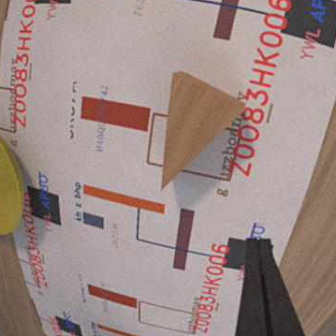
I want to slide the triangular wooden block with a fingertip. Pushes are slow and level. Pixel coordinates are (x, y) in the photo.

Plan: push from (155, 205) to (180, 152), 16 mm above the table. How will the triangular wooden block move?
It slides along with almost no turn.
